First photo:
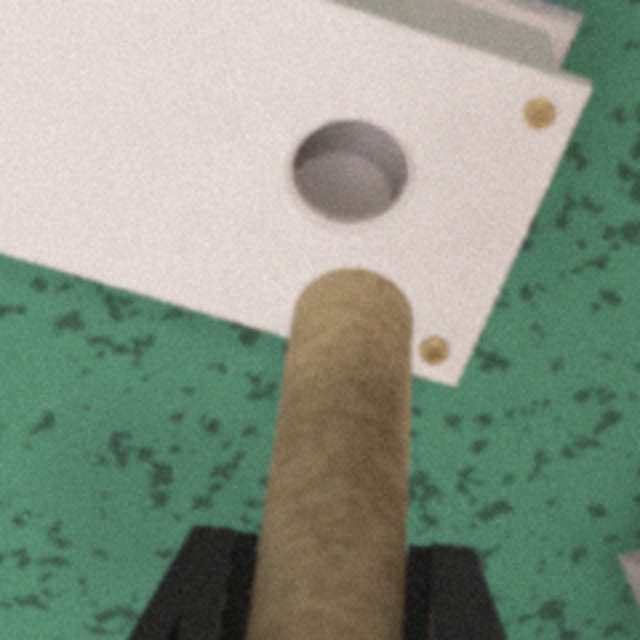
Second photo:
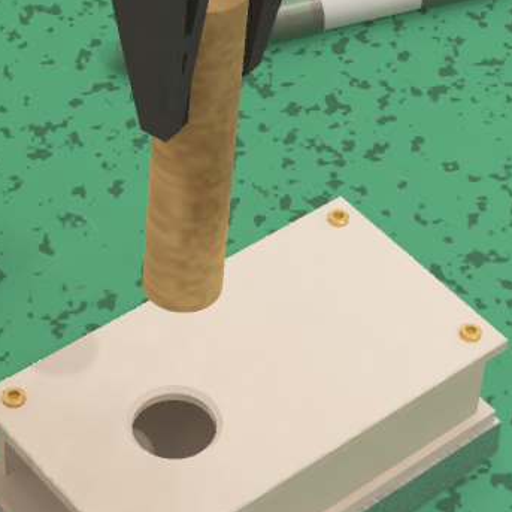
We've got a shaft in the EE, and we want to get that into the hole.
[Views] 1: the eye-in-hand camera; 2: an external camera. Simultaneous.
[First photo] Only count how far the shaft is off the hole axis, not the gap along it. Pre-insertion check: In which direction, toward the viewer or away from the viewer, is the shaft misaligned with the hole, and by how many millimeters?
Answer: Toward the viewer, 1 mm
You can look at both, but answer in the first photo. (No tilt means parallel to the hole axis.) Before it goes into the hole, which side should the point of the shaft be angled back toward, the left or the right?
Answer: It should be angled back toward the left.
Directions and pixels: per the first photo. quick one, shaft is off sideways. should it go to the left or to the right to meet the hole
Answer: to the left
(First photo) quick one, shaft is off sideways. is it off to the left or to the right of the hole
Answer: to the right
